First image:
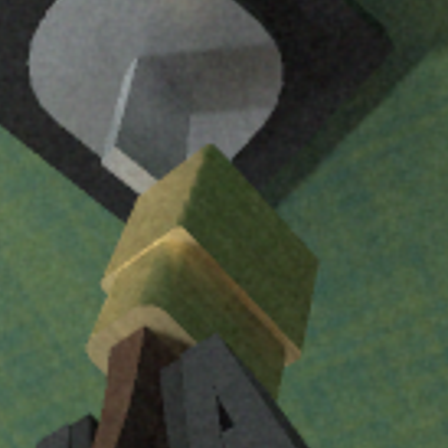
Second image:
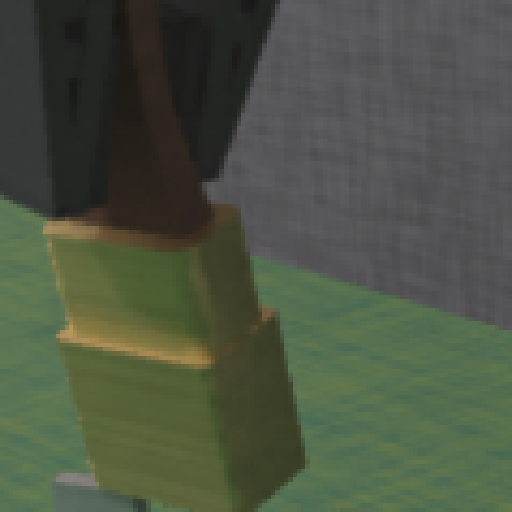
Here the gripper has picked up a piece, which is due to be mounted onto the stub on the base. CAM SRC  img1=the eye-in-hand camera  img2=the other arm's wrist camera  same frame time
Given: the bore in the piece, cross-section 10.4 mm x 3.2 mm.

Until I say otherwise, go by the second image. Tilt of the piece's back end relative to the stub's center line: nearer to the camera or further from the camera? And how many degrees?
10° nearer
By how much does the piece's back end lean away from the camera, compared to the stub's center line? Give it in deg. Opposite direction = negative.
-10
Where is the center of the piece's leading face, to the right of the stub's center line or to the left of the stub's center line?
right
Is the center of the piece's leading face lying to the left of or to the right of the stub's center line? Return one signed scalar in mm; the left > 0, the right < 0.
-10
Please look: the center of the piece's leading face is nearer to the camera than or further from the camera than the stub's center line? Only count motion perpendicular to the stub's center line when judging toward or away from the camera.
nearer
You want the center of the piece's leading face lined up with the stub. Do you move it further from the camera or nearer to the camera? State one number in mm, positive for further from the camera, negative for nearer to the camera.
4
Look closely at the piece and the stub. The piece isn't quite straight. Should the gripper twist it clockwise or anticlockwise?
anticlockwise
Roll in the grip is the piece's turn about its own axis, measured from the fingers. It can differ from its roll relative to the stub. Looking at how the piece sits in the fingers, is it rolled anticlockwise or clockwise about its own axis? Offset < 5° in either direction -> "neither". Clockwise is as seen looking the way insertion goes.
anticlockwise
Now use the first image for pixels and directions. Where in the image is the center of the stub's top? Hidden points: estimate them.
(142, 182)
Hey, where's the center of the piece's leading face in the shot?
(228, 230)
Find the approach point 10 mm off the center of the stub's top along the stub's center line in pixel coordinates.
(135, 217)
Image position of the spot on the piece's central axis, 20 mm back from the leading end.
(193, 340)
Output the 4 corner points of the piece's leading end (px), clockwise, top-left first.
(134, 198), (211, 139), (322, 262), (243, 311)
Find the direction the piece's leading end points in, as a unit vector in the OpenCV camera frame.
[0.28, -0.66, 0.69]
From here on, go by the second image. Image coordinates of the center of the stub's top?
(99, 482)
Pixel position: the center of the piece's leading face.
(201, 476)
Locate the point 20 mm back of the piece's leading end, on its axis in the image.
(157, 290)
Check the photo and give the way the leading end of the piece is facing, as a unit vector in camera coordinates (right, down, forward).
[0.18, 0.76, 0.63]
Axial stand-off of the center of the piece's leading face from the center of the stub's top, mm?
1 mm
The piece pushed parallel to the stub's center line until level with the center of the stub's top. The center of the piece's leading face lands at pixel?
(202, 489)
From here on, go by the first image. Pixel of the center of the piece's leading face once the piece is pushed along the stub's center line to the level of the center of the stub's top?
(228, 225)
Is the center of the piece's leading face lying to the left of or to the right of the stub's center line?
right
